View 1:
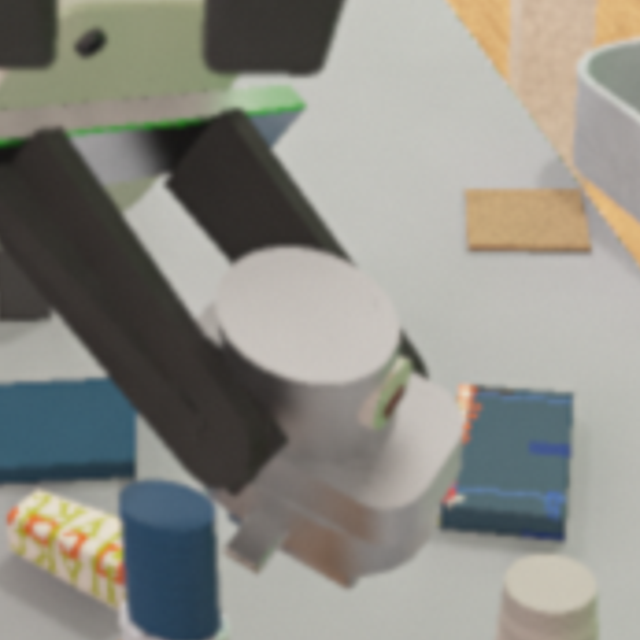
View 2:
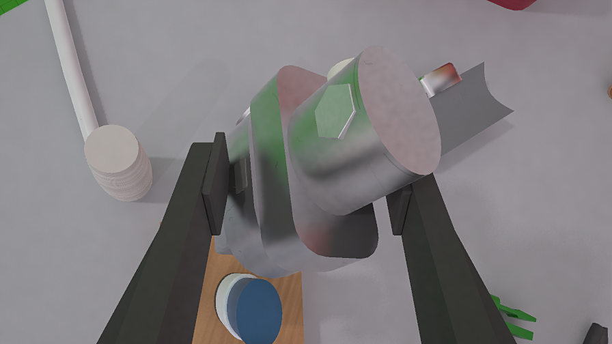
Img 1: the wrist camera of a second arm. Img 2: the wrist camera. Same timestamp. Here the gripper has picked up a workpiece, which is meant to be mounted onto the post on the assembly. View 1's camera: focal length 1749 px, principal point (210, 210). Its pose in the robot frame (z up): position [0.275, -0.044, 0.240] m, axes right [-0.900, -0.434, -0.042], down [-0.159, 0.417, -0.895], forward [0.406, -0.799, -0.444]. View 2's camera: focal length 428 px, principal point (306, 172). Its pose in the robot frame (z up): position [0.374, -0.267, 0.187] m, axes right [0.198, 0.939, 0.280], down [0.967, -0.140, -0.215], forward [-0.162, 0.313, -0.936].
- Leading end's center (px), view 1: (317, 512)
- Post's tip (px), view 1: (166, 504)
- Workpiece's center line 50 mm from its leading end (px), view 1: (307, 331)
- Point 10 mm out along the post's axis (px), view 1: (163, 453)
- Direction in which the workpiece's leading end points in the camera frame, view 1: [0.08, 0.62, 0.78]
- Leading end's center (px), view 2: (243, 211)
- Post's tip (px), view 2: (259, 313)
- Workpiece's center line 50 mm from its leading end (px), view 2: (383, 118)
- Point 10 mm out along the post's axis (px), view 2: (266, 317)
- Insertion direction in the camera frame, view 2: [-0.28, 0.21, 0.94]
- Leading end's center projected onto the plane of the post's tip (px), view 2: (240, 214)
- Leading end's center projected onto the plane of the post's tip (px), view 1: (317, 541)

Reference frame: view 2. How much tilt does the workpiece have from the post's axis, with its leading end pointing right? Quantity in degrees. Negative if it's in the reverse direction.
-21

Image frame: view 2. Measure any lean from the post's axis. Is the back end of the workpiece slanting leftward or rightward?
It slants rightward.

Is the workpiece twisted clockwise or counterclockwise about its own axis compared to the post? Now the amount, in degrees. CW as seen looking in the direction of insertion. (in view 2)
Clockwise, 1 degree

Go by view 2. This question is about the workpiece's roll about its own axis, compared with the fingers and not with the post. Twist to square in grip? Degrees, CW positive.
+9°

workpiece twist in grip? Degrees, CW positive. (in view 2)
-9°

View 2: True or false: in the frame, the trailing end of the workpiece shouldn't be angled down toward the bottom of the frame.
False

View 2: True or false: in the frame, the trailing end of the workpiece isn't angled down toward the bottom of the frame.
True

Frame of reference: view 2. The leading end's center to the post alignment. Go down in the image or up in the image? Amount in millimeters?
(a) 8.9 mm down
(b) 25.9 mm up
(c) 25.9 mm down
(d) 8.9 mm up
c

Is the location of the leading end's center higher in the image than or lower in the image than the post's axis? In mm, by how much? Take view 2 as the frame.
Higher, 25.9 mm

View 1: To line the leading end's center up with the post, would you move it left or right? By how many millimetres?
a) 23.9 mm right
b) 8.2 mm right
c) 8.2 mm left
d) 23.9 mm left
d

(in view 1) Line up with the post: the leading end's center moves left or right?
Left
